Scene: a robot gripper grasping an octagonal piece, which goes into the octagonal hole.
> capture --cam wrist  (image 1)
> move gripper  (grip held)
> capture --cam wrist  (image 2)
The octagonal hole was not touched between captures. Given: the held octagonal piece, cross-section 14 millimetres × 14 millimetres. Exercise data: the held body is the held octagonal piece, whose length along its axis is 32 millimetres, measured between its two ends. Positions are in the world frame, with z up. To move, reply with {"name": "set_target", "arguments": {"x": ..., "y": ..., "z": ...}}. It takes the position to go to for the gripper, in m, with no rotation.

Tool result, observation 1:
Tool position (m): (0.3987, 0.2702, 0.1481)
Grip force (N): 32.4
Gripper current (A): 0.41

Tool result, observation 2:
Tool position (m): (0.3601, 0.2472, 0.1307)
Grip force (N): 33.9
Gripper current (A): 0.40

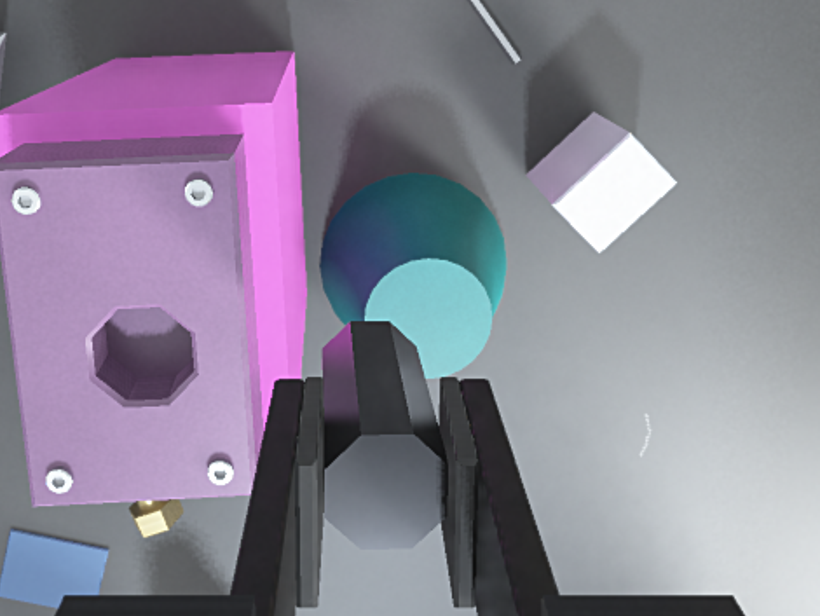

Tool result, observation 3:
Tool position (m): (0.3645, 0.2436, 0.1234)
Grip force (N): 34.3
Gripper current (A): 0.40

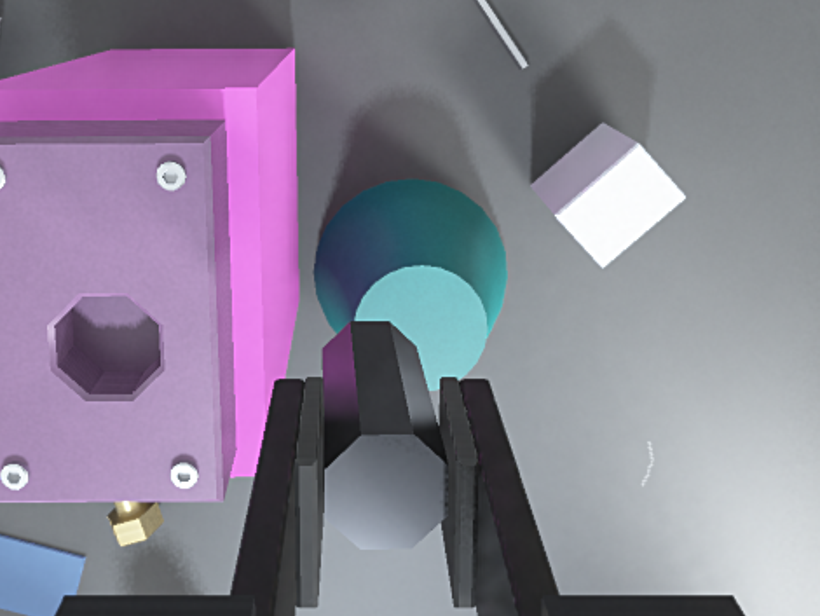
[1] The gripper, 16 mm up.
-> {"name": "set_target", "arguments": {"x": 0.3645, "y": 0.2436, "z": 0.1394}}
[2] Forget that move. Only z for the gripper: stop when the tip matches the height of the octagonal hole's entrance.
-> {"name": "set_target", "arguments": {"x": 0.3645, "y": 0.2436, "z": 0.1229}}
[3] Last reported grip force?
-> 34.3 N
